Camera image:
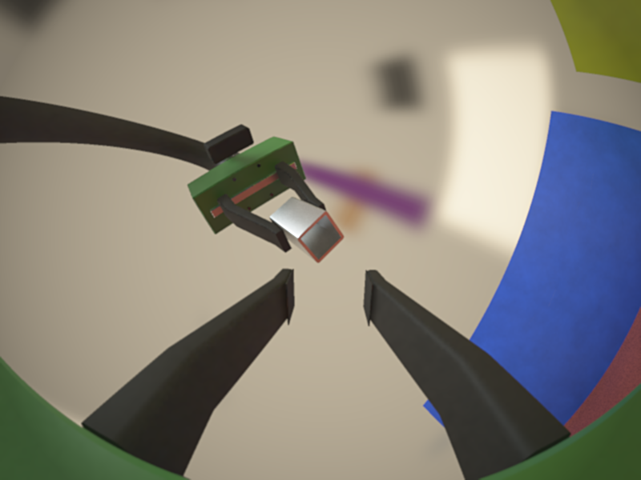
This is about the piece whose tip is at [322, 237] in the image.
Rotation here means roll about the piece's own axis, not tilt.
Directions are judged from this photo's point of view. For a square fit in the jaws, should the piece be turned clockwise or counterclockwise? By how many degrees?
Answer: Clockwise, 12°
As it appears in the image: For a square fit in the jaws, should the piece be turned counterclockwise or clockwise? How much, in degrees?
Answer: Clockwise, 12°
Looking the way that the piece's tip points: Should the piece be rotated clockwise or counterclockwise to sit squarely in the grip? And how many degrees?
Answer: Counterclockwise, 12°
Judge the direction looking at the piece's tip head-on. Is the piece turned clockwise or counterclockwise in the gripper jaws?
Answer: Counterclockwise
